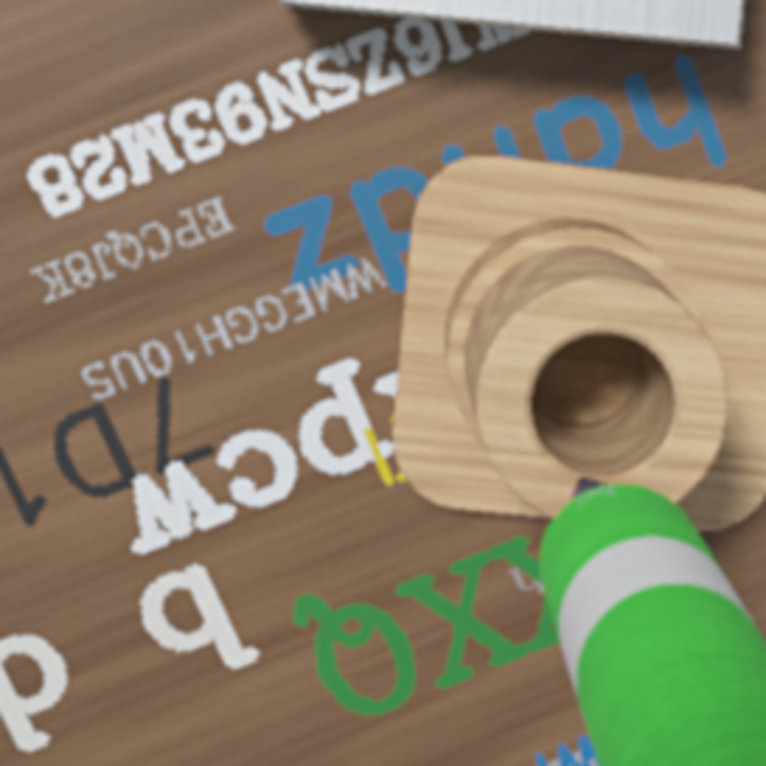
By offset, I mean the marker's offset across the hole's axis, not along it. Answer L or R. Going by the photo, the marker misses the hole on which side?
L
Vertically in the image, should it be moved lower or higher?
Higher
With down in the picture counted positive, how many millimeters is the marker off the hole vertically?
8.6 mm
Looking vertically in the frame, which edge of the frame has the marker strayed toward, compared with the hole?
The bottom edge
